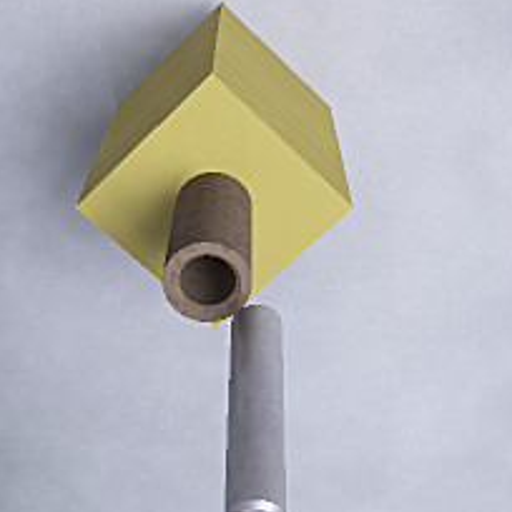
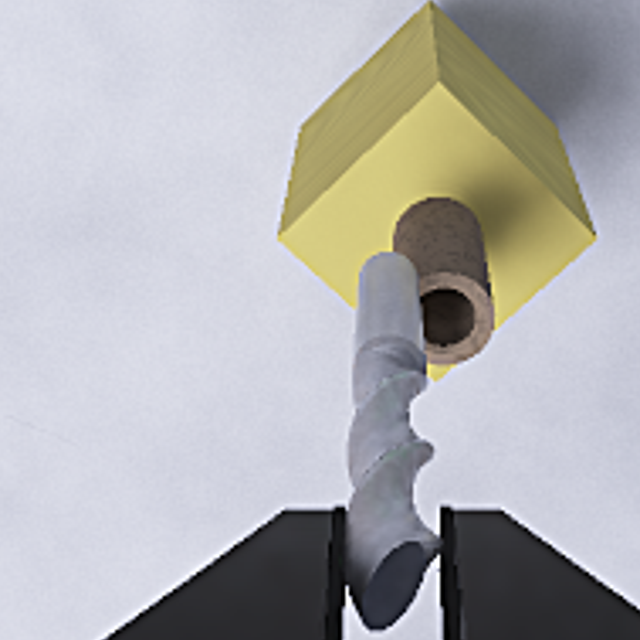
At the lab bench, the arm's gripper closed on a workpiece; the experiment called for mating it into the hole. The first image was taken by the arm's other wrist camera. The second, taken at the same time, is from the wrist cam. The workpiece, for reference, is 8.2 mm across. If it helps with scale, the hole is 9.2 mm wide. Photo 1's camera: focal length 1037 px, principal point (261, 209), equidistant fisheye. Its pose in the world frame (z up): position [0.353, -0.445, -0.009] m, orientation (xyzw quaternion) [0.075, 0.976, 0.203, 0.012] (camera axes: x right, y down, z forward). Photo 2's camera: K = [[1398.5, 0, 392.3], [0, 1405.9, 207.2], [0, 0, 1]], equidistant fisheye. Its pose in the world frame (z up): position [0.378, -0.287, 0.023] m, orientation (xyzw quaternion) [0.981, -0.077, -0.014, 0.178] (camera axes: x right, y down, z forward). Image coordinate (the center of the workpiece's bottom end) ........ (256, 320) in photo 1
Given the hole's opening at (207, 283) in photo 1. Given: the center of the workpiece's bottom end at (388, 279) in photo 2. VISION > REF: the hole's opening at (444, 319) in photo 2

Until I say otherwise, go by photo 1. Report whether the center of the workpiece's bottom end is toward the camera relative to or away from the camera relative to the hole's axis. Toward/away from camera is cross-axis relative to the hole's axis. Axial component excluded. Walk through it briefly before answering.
Photo 1: leading end at (256, 320), hole at (207, 283)
Photo 2: leading end at (388, 279), hole at (444, 319)
Let g be the gap along the axis, d the offset away from photo 1's camera, and s the offset to the right in photo 1
s ≈ 8.2 mm
In photo 1 it looks 5.4 mm out along the axis: 0.46 g + 0.88 d - 0.05 s = 5.4
In photo 2 it looks -6.2 mm out along the axis: 0.43 g - 0.9 d - 0.12 s = -6.2
Solving: g = 0.8 mm, d = 6.2 mm
Answer: Away

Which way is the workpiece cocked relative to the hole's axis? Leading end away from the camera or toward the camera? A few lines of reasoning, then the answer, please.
If it were straight, the workpiece would be seen about 30° from end-on
It's seen about 39° from end-on
Its rear end leans 39 - 30 = 9° away from the camera, so its leading end points toward the camera
Answer: Toward

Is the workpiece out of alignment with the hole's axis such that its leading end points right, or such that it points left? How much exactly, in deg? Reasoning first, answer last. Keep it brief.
Leading end at (256, 320)
30 mm back along its center line: (255, 455)
If it were straight, that would be at (257, 428)
The difference has a component of 0.1 px left
At about 7.24 px/mm, that's 0.1 / 7.24 = 0.0 mm
Its rear end leans asin(0.0 / 30) = 0° that way
Answer: 0°
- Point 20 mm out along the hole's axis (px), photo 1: (201, 347)
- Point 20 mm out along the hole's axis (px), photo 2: (449, 386)
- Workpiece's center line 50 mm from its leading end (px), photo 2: (390, 394)
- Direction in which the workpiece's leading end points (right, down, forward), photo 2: [-0.01, -0.19, 0.98]
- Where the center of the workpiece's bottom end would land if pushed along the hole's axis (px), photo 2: (388, 277)
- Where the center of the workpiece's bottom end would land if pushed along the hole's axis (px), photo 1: (256, 318)
